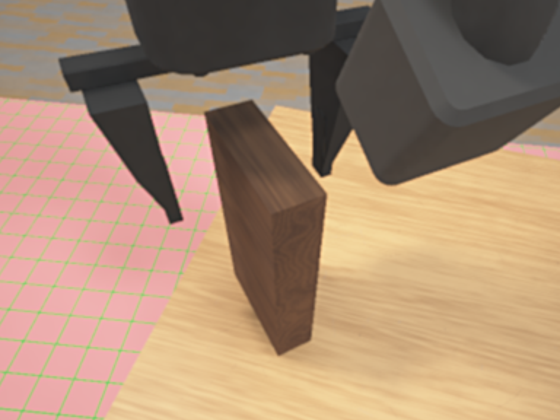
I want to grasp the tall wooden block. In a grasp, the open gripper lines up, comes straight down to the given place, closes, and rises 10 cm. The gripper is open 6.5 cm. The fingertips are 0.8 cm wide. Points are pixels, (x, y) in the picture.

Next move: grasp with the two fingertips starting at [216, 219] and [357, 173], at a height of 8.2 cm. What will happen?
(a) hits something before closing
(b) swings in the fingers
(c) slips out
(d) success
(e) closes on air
d
